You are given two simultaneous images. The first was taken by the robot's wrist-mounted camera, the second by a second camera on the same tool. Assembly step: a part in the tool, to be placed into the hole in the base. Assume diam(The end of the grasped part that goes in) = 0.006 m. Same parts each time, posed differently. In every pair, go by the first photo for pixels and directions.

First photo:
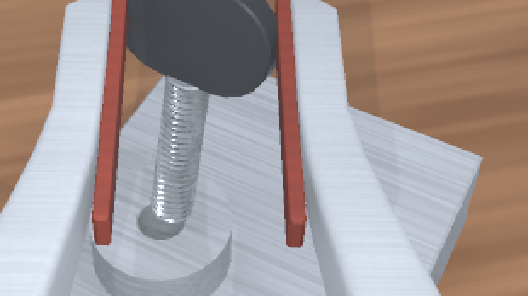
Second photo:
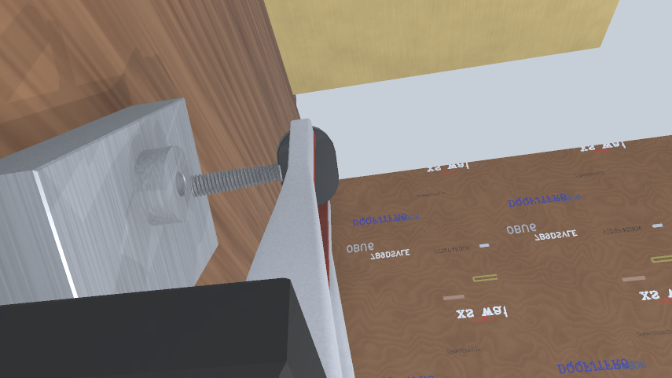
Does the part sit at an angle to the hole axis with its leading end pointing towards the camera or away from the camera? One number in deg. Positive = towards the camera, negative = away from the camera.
+9
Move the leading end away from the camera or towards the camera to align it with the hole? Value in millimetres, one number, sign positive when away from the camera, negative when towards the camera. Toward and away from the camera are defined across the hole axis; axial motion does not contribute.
+0.2
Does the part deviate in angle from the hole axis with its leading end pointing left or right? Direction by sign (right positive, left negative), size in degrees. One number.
-6
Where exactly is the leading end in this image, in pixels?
[171, 208]
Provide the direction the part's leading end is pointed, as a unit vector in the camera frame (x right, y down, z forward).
[-0.11, 0.82, 0.56]

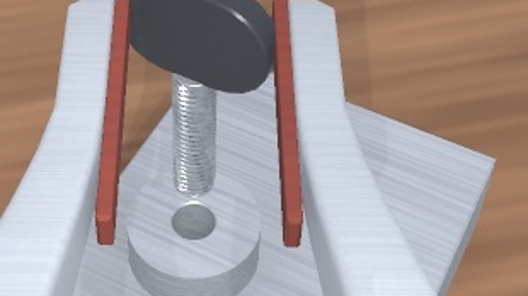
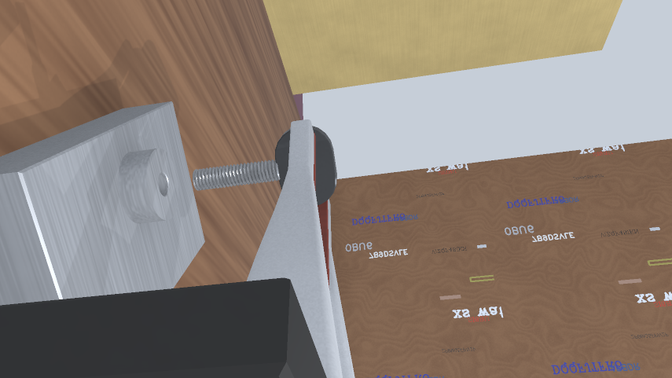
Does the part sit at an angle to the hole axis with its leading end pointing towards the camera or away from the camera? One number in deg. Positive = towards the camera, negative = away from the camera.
0
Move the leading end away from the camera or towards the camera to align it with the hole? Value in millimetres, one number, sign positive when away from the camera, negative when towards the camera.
0.0
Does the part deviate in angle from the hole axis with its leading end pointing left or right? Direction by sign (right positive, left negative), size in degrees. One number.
0
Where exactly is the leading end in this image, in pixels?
[194, 181]
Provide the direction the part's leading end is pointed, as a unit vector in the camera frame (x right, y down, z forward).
[-0.01, 0.72, 0.69]

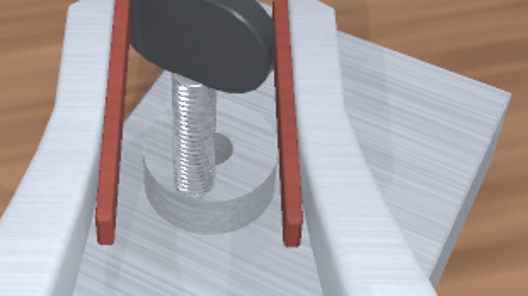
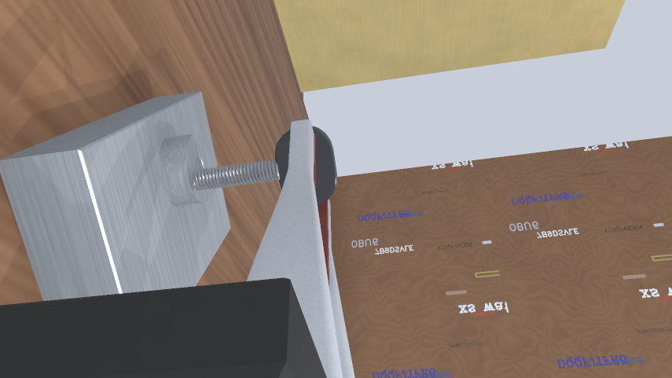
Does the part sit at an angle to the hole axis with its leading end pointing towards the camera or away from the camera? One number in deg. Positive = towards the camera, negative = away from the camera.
0
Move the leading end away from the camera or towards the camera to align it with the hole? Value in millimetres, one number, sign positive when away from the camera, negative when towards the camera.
+7.2
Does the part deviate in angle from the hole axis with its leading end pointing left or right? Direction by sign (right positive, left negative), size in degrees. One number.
0
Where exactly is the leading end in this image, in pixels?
[194, 181]
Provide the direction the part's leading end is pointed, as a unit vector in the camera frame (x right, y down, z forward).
[-0.01, 0.72, 0.69]
